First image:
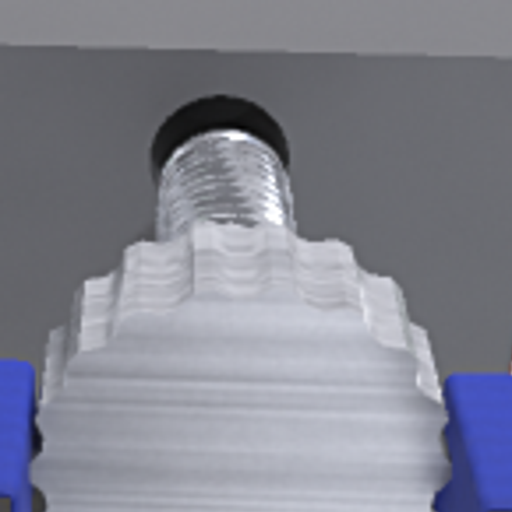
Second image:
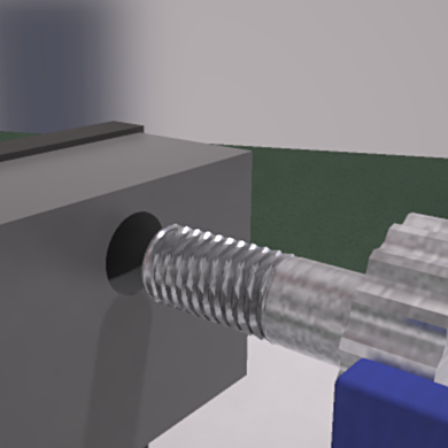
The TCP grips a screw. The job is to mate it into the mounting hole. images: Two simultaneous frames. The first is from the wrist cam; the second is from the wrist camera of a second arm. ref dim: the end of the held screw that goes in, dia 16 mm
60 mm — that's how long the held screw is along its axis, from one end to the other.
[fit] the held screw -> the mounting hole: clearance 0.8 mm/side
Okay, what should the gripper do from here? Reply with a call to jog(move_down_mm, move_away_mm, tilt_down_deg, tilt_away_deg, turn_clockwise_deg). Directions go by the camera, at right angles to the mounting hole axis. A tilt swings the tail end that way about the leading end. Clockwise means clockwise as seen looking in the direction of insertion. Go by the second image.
jog(0.1, -0.2, 0, 0, 0)
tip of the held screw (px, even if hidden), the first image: (223, 188)
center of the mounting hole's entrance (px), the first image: (219, 161)
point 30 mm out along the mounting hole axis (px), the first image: (227, 274)
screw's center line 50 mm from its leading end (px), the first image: (235, 411)
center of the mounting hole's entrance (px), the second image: (136, 253)
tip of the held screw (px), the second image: (166, 262)
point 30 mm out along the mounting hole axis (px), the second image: (259, 291)
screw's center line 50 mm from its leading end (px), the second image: (412, 339)
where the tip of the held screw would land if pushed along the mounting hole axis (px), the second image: (137, 253)
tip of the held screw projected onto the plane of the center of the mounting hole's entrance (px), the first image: (221, 161)
